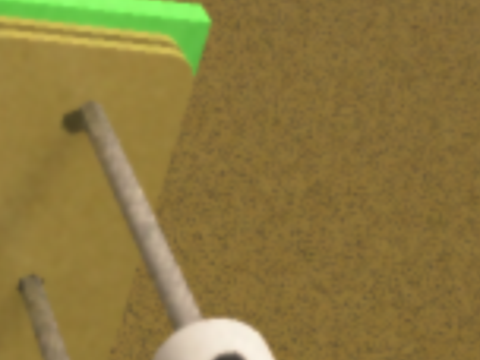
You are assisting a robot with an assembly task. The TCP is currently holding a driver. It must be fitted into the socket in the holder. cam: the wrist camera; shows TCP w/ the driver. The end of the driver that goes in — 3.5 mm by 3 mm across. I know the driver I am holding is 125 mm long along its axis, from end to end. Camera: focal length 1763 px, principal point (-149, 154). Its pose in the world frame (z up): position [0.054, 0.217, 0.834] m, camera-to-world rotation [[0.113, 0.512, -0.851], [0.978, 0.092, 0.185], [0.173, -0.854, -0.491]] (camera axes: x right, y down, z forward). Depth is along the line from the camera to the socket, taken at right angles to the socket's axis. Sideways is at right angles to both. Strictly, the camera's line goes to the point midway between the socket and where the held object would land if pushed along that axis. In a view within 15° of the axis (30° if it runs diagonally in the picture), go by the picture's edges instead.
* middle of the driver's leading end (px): (89, 110)
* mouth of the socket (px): (74, 122)
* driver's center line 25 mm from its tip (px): (131, 200)
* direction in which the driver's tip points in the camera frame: [-0.09, -0.48, 0.87]
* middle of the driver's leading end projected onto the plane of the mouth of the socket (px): (89, 109)

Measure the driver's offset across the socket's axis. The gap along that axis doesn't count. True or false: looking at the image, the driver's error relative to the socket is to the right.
True

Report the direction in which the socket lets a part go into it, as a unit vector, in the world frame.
[-1.00, 0.00, 0.00]

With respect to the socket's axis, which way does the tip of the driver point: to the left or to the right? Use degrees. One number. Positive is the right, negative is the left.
0

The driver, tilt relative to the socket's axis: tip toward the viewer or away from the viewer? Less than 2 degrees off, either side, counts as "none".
away

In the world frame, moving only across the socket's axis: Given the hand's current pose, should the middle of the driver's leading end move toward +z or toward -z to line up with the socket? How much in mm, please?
-z, 2.3 mm

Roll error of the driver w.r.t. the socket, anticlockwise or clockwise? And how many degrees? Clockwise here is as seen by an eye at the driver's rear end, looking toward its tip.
Unclear from this view: probably between 10 degrees clockwise and 25 degrees anticlockwise. A closer look or another angle would help.

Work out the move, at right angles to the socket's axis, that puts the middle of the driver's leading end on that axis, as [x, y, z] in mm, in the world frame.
[0.0, -1.6, -2.3]

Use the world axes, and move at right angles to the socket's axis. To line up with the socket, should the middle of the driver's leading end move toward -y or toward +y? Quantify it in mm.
-y, 1.6 mm

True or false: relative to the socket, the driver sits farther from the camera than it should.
False

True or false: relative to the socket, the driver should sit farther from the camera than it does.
True
